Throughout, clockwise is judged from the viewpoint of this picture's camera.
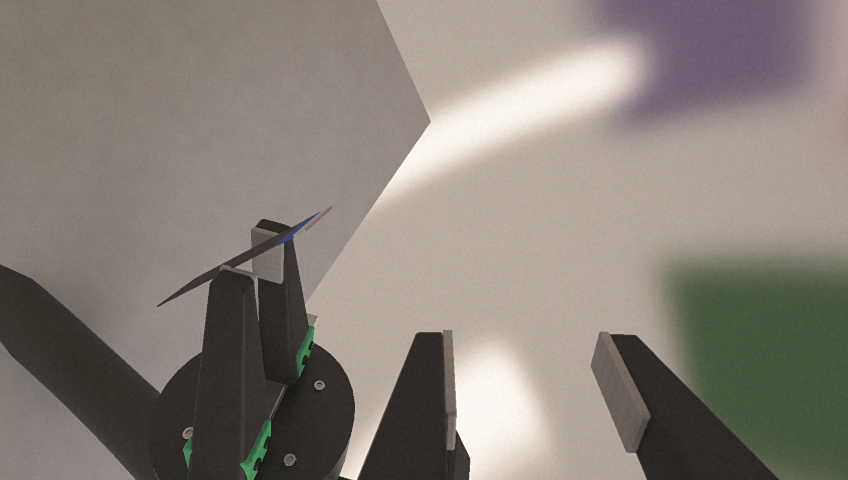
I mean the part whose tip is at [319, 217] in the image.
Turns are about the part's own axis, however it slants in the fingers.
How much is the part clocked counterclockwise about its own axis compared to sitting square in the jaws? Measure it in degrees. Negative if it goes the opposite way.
-12

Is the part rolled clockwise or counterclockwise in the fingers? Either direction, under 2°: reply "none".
Clockwise

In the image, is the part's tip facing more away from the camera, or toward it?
Toward
